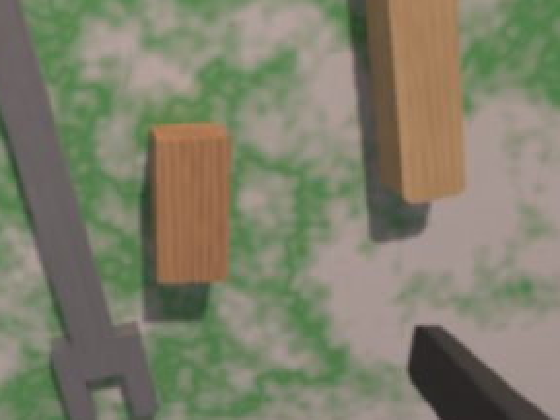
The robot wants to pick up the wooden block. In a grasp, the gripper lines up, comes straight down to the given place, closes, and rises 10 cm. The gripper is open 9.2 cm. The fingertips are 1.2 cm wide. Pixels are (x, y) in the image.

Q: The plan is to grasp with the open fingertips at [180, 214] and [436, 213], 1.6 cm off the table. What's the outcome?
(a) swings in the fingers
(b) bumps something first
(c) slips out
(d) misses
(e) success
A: b
